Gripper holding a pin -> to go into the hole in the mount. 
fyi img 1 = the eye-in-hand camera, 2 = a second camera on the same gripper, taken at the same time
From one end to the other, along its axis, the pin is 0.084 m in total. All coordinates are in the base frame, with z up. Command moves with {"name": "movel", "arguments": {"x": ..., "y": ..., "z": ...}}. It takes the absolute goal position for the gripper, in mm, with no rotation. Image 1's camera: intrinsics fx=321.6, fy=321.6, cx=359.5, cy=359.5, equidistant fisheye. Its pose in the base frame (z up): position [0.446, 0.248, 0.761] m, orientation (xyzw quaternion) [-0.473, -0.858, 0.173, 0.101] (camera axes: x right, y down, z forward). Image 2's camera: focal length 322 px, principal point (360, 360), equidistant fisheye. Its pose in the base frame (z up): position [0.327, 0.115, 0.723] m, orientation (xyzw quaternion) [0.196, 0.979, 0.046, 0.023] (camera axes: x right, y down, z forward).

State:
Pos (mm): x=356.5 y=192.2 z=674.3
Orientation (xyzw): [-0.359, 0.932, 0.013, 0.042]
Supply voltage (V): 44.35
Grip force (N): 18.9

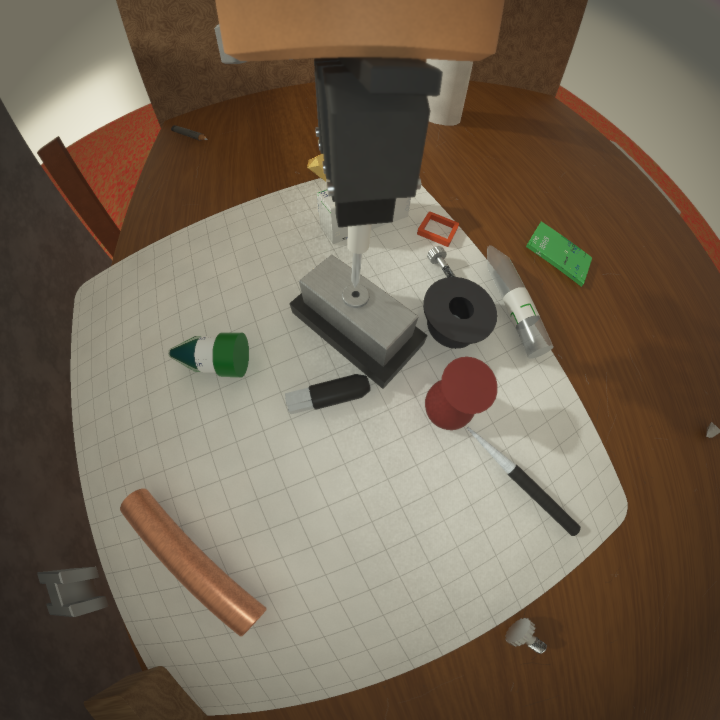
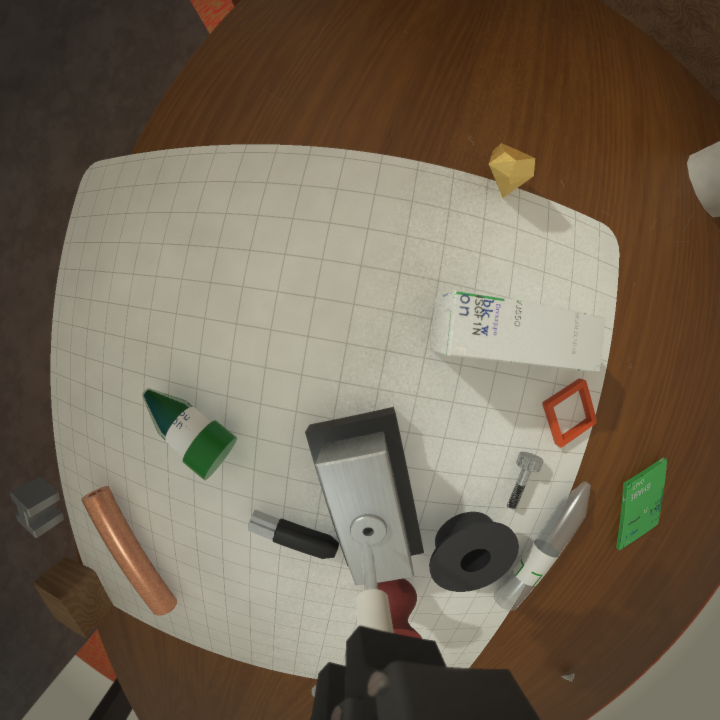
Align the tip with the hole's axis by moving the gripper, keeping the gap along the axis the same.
{"name": "movel", "arguments": {"x": 355.8, "y": 192.3, "z": 674.3}}
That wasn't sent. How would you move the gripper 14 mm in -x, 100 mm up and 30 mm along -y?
{"name": "movel", "arguments": {"x": 342.5, "y": 162.2, "z": 774.3}}
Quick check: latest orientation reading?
[-0.359, 0.932, 0.013, 0.042]
